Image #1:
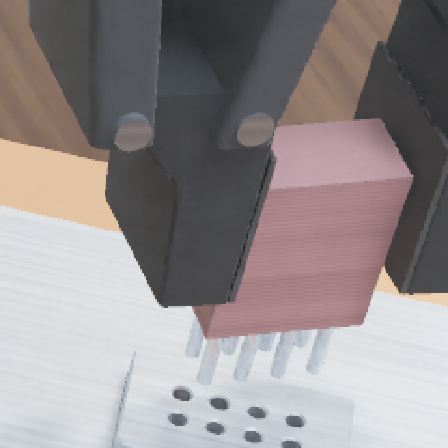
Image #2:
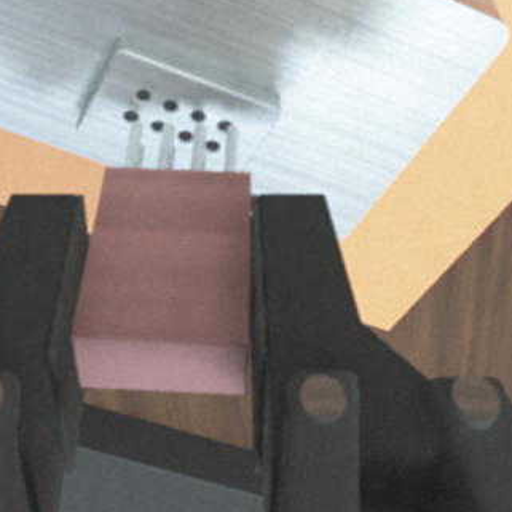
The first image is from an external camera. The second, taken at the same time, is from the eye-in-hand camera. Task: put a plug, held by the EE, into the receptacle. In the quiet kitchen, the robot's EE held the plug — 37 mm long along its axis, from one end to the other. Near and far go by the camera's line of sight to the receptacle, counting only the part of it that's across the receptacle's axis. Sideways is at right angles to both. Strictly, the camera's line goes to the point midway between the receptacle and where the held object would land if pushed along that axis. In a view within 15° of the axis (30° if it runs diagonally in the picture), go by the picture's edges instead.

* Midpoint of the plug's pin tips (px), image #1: [252, 361]
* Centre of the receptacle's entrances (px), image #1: [236, 418]
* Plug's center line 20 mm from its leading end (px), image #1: [285, 253]
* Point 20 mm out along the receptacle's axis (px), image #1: [271, 307]
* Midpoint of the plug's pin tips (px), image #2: [185, 138]
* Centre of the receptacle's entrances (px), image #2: [177, 122]
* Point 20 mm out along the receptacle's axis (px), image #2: [170, 216]
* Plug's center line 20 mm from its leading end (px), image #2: [173, 246]
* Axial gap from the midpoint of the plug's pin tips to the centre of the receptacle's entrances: 7.3 mm
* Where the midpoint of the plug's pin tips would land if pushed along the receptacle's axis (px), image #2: [187, 107]
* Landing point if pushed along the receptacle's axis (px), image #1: [240, 401]
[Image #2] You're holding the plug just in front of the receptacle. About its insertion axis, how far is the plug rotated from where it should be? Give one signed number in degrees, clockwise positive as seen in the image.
-26°
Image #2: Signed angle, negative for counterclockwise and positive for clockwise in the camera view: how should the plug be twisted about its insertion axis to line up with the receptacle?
26°
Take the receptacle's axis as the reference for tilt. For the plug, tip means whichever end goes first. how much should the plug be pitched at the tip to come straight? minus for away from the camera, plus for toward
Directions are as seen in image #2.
-3°
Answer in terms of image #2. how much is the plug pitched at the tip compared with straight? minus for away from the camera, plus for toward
+3°
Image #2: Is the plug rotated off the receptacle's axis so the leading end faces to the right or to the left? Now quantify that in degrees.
2° right
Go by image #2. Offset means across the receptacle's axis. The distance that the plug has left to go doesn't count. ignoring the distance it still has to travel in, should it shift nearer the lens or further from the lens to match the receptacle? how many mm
further from the lens, 3.4 mm
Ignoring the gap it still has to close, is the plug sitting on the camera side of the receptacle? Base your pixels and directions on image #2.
Yes
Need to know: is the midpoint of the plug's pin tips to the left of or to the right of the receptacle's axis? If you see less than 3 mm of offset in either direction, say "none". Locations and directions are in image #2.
none
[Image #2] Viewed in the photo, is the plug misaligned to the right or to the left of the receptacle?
Right
